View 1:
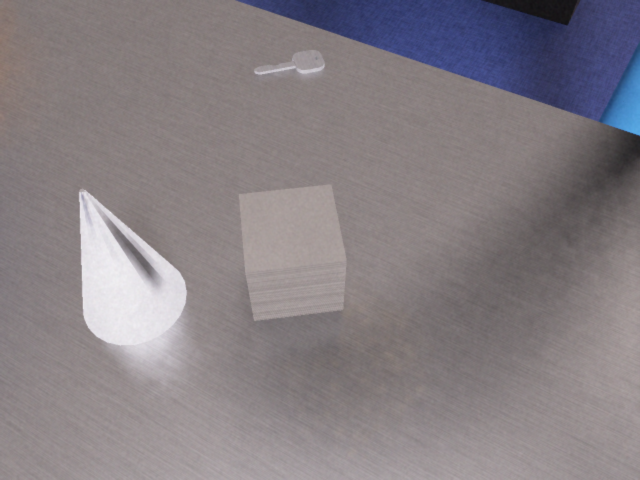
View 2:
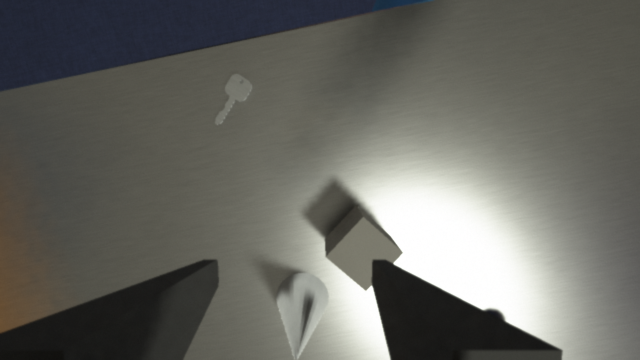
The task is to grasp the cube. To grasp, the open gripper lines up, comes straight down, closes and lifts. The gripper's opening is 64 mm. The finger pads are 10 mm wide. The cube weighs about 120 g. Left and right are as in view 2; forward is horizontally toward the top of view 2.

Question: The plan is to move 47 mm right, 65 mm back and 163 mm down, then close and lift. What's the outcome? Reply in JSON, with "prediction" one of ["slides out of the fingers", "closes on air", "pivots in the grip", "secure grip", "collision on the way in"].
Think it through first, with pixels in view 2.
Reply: Open fingertips: (324, 263) and (389, 263)
Their height above the table: 32 mm
Way in: a finger hits the cube at (394, 262).
Answer: {"prediction": "collision on the way in"}
